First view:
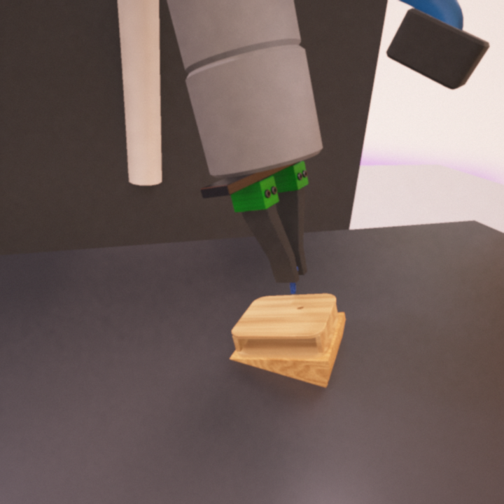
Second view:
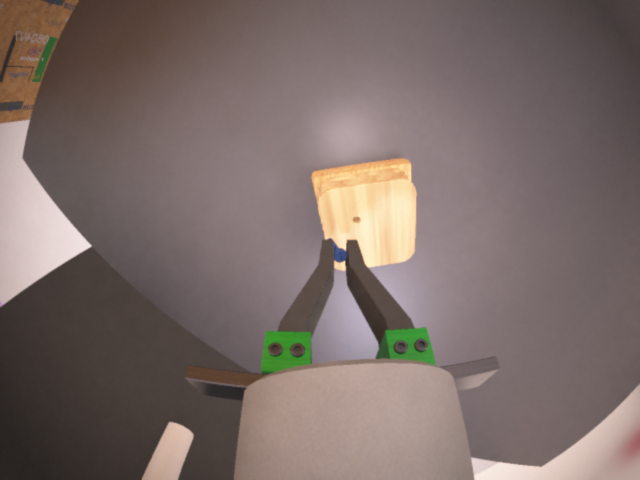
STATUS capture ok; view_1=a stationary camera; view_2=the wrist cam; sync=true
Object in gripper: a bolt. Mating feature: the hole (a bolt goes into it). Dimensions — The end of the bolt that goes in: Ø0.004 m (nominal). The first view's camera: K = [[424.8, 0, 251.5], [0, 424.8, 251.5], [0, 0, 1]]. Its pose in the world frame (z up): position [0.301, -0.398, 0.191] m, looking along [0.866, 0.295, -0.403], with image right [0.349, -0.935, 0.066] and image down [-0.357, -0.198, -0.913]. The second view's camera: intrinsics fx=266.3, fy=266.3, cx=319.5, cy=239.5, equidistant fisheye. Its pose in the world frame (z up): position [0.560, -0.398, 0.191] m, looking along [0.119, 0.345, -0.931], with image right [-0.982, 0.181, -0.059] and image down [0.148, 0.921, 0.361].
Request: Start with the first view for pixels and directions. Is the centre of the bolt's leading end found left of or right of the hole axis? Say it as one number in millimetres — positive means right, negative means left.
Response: -2.8
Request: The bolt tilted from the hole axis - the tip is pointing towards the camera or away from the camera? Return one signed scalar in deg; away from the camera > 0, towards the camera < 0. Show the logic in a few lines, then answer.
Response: If it were straight, the bolt would be seen about 66° from end-on
It's seen about 47° from end-on
Its rear end leans 66 - 47 = 19° towards the camera, so its tip points away from the camera
Final answer: 19
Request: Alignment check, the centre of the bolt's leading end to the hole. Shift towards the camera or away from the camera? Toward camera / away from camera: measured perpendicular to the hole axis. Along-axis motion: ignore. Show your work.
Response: The first view: tip at [293, 292], hole at [300, 307]
The second view: tip at [329, 240], hole at [356, 220]
Let g be the gap along the axis, d the offset away from the first view's camera, and s the offset to the right in the first view
s ≈ -2.8 mm
In the first view it looks 11.9 mm out along the axis: 0.9 g + 0.44 d = 11.9
In the second view it looks -18.5 mm across the axis (right is positive): -0.95 d - 0.3 s = -18.5
Solving: g = 3.3 mm, d = 20.4 mm
Final answer: Towards
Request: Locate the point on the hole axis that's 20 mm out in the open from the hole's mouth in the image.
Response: [294, 281]
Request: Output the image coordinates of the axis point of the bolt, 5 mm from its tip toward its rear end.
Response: [292, 287]
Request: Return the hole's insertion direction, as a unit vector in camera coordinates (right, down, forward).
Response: [0.22, 0.93, 0.30]
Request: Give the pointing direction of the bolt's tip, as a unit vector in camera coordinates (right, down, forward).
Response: [0.08, 0.79, 0.60]
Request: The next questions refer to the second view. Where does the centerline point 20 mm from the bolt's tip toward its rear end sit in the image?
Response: [338, 253]
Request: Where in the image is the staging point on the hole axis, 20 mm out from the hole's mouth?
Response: [360, 241]
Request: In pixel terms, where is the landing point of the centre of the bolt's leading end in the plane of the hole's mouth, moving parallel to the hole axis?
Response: [329, 237]
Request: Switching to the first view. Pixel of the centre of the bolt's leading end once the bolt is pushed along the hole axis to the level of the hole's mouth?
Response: [294, 296]
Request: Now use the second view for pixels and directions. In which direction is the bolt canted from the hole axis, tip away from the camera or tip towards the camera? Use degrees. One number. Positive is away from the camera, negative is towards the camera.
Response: 15
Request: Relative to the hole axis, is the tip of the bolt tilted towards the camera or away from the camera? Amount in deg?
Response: Away, 15°
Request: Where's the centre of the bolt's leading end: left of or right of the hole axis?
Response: Left
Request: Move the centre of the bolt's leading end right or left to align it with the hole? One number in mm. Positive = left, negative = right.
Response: -17.6
